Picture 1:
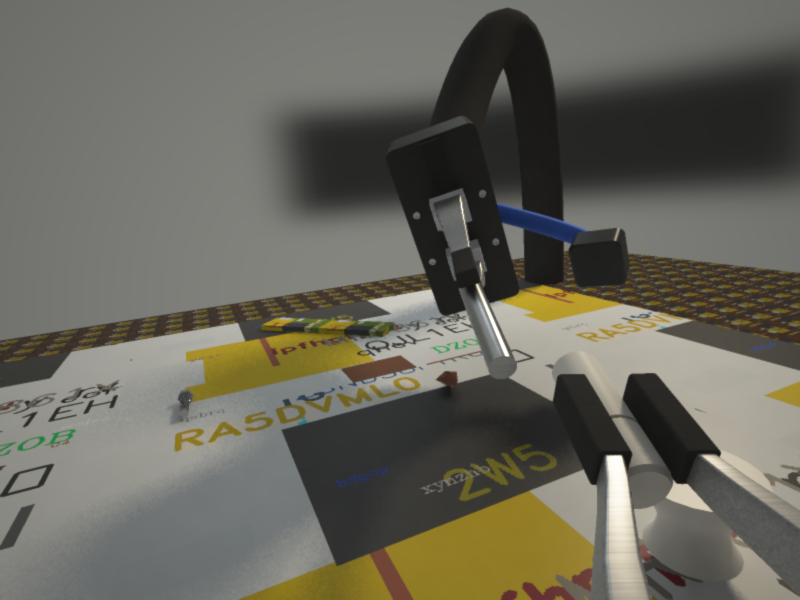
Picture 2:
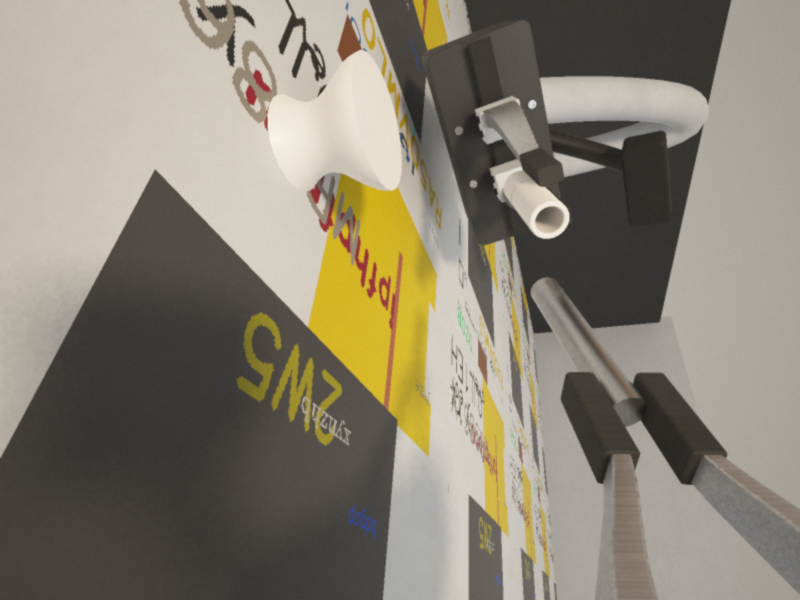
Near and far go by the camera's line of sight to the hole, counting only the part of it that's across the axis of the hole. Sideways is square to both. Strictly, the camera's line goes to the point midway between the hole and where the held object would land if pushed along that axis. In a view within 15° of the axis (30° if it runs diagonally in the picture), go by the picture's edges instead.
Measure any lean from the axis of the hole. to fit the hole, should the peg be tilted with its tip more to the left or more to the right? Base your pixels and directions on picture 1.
left
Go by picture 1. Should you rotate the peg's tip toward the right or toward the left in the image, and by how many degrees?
Toward the left, 2.1°
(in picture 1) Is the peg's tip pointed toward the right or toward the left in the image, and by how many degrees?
Toward the right, 2.1°
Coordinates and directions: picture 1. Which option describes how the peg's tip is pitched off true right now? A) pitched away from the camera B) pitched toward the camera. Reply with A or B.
A
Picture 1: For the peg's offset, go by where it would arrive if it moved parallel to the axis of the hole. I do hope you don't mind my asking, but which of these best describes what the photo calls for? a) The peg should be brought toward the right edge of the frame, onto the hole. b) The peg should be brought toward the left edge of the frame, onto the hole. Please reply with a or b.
a
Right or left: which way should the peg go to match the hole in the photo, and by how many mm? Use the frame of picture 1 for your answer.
Right, 21.8 mm
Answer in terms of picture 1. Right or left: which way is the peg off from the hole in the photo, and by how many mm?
Left, 21.8 mm
